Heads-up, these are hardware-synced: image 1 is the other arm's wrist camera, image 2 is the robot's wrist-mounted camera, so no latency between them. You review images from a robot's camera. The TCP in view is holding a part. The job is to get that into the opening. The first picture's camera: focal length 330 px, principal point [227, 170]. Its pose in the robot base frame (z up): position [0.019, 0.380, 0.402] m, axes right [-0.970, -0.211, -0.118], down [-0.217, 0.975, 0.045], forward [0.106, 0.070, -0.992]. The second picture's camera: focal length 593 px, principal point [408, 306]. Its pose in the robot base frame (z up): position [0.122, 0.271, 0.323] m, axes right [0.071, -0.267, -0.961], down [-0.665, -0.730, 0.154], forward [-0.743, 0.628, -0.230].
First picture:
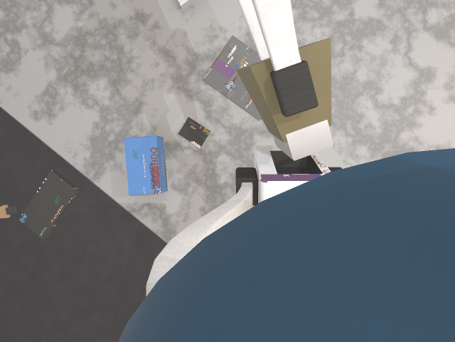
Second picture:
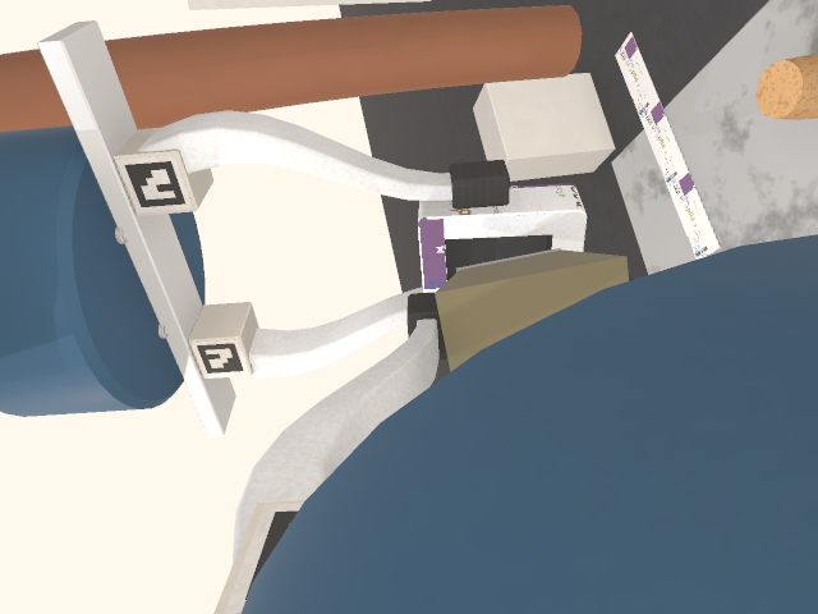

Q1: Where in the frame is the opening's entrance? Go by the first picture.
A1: [293, 161]
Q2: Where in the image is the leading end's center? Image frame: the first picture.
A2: [302, 147]
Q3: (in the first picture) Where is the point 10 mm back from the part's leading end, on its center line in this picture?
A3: [296, 125]
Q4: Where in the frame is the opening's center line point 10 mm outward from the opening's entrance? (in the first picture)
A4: [295, 138]
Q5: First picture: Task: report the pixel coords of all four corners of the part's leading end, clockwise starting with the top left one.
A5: [277, 147], [309, 135], [332, 146], [294, 160]
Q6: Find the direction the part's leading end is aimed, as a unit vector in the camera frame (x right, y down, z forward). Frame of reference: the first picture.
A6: [0.33, 0.90, 0.28]
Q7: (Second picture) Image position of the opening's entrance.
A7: [498, 263]
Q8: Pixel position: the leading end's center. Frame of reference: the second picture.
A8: [511, 285]
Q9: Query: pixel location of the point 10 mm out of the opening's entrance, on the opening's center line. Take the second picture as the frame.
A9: [500, 284]
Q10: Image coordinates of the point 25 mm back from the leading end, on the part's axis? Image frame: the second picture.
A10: [527, 315]
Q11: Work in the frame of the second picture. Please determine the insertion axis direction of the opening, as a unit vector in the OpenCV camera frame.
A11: [0.05, -0.61, 0.79]
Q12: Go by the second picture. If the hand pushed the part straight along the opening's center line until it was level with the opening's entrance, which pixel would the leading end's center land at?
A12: [509, 275]
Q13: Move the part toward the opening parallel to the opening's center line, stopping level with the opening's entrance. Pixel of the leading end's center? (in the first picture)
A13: [301, 158]
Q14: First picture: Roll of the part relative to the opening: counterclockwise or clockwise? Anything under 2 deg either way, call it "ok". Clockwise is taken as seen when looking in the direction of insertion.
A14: Counterclockwise
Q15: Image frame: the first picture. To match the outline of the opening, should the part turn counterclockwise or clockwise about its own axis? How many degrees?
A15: Clockwise, 7 deg
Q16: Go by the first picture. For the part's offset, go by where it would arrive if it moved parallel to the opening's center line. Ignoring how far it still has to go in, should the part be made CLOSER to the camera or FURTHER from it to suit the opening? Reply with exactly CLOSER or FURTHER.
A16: CLOSER
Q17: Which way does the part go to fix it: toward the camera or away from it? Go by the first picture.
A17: Toward the camera, 4.1 mm.
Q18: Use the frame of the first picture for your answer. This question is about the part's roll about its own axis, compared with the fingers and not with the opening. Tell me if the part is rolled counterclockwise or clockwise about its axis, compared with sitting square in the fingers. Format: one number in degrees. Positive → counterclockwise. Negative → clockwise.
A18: +7
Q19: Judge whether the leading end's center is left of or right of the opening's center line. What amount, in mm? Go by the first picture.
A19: Right, 3.3 mm
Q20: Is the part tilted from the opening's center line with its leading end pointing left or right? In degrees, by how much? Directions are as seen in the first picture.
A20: Right, 19 deg
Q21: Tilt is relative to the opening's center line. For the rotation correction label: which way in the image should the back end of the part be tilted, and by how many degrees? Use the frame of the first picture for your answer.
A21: Right, 19°
